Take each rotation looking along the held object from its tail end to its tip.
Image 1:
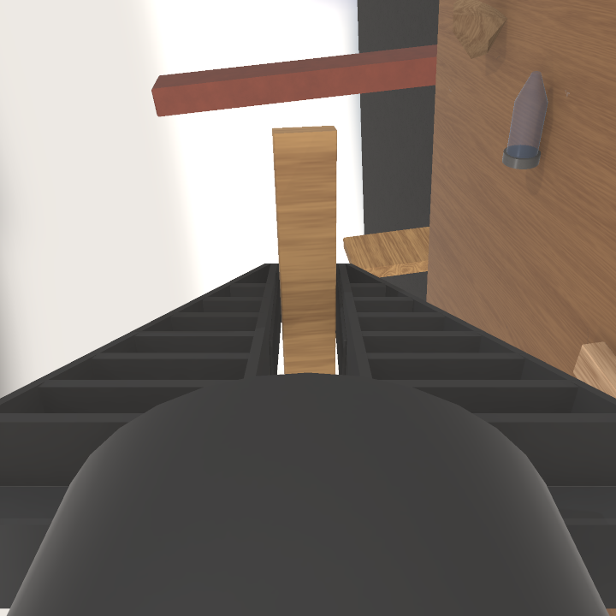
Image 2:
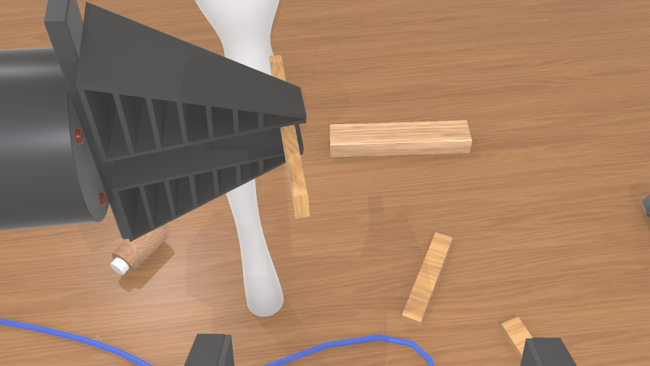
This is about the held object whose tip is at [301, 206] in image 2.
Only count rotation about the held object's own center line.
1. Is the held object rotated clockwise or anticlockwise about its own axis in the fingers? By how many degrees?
6.3° clockwise
